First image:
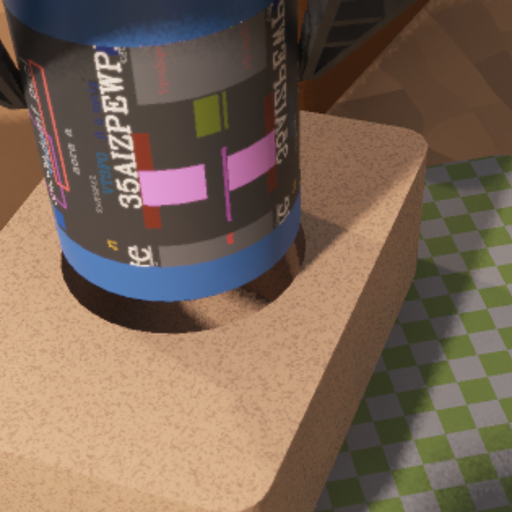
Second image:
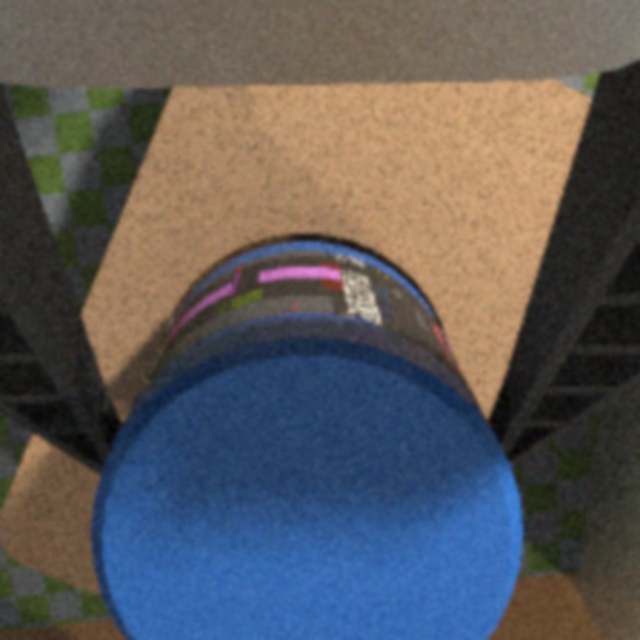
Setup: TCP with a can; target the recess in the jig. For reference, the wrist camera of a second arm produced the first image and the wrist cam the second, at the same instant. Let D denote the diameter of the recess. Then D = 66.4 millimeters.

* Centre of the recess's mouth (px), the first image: [182, 247]
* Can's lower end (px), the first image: [179, 224]
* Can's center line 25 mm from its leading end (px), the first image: [169, 142]
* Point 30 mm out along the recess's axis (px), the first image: [171, 152]
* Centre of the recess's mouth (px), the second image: [304, 382]
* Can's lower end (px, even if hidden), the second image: [304, 387]
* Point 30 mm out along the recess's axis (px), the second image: [305, 424]
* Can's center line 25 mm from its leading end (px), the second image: [304, 423]
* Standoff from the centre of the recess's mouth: 8.9 mm
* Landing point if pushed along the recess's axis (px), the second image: [304, 376]
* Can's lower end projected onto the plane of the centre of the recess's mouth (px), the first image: [183, 251]
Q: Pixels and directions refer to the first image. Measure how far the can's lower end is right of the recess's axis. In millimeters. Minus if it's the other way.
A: 0.0
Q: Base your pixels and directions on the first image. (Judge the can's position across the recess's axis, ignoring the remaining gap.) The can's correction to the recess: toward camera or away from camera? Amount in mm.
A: Away from camera, 1.4 mm.
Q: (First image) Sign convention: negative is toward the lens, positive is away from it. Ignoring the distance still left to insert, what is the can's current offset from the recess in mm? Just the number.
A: -1.4
